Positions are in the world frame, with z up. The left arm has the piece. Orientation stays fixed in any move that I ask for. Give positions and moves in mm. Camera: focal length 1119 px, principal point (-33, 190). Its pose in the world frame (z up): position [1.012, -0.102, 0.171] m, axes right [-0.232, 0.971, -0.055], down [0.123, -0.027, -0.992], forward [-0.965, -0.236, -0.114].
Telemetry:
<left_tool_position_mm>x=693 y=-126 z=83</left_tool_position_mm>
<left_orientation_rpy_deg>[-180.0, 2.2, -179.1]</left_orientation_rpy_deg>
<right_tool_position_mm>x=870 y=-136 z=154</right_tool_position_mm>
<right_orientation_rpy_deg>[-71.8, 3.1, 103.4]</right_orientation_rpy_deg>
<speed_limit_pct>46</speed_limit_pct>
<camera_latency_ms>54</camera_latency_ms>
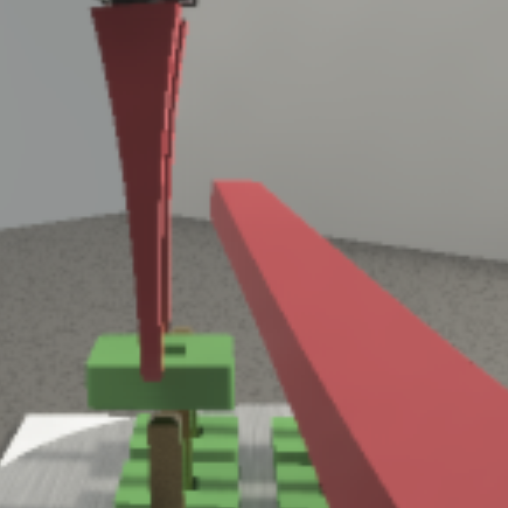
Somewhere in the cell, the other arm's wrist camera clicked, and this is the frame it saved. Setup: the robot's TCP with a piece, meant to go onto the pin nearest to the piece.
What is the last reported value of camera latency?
54 ms
